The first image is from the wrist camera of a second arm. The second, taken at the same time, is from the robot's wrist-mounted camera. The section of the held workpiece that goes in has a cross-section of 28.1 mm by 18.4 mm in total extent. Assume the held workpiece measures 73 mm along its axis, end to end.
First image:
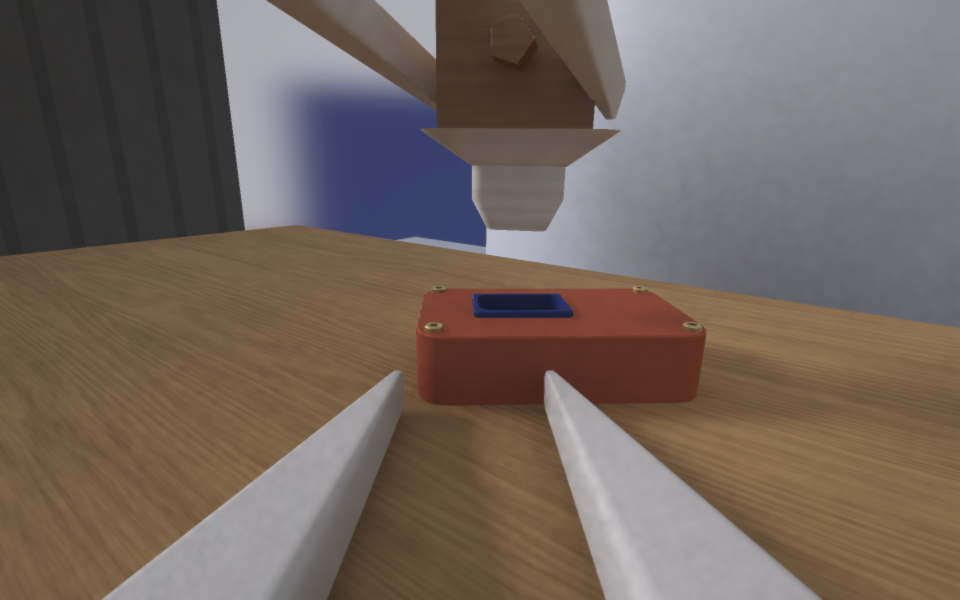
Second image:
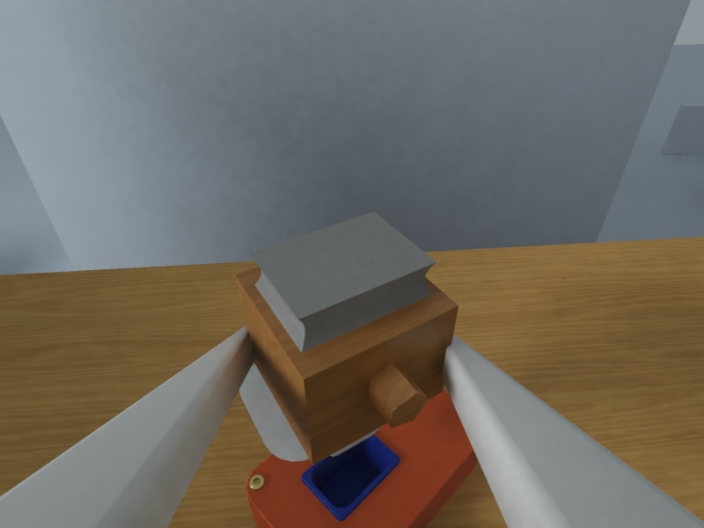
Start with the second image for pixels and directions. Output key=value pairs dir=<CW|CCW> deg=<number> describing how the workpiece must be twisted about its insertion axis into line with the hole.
dir=CCW deg=13.4
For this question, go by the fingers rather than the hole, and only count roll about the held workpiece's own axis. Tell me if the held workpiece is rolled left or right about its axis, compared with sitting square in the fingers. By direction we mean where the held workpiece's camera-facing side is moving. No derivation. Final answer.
right
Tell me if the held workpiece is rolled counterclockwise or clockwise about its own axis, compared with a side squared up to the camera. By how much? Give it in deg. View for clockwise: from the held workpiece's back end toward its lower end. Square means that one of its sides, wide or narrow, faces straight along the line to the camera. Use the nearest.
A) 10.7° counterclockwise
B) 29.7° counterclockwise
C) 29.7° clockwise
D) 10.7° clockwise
B
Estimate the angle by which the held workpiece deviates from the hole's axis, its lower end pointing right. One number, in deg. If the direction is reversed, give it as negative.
0.0
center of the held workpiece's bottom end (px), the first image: [517, 227]
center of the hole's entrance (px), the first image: [520, 301]
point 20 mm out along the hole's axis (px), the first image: [522, 242]
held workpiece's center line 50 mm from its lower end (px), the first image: [523, 57]
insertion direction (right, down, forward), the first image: [-0.01, 0.96, 0.29]
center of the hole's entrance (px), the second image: [351, 467]
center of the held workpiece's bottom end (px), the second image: [345, 430]
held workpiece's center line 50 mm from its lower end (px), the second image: [343, 326]
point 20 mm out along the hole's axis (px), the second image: [351, 436]
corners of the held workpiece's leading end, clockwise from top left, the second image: [312, 430], [359, 405], [378, 431], [330, 459]
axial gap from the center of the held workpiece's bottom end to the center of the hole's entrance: 24.6 mm
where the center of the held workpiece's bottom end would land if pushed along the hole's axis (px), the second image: [346, 468]
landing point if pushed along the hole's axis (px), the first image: [514, 301]
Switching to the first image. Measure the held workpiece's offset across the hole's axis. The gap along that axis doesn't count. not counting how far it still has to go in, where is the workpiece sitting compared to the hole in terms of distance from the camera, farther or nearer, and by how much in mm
farther, 0.7 mm
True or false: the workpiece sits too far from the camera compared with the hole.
True
